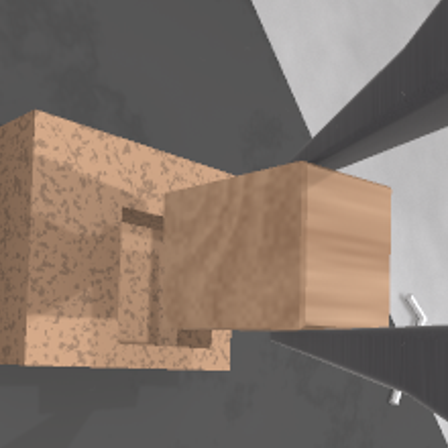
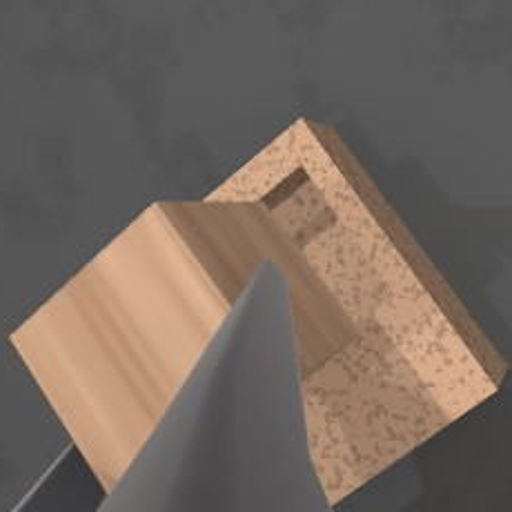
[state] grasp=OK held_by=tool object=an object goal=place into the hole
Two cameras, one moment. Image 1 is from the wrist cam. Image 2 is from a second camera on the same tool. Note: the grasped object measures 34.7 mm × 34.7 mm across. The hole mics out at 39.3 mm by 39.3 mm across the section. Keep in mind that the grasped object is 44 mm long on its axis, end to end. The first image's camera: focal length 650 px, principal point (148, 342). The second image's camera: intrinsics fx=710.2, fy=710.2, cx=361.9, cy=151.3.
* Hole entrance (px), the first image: (169, 282)
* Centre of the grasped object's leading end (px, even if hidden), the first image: (208, 266)
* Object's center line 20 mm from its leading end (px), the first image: (266, 260)
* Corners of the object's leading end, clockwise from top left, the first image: (164, 197), (249, 213), (248, 327), (163, 325)
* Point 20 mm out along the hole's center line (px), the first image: (218, 277)
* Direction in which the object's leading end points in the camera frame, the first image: [-0.65, -0.02, 0.76]
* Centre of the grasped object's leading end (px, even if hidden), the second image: (253, 316)
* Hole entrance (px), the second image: (285, 276)
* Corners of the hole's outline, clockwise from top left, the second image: (187, 258), (301, 164), (394, 296), (270, 390)
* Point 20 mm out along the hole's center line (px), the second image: (249, 285)
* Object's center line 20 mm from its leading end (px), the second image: (209, 332)
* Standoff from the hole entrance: 22.3 mm
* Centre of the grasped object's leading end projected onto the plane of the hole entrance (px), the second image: (293, 303)
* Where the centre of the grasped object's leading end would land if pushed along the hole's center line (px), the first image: (154, 273)
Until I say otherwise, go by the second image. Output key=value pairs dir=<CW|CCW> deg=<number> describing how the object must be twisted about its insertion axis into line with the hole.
dir=CW deg=3
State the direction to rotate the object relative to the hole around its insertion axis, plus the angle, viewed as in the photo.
clockwise, 3°
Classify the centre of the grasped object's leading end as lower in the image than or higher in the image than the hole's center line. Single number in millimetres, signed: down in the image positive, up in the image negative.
6.7
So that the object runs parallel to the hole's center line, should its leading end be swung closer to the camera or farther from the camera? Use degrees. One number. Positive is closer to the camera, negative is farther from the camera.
2
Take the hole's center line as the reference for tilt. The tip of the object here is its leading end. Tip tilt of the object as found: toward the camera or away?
As found, the tip is tilted 2° away from the camera.
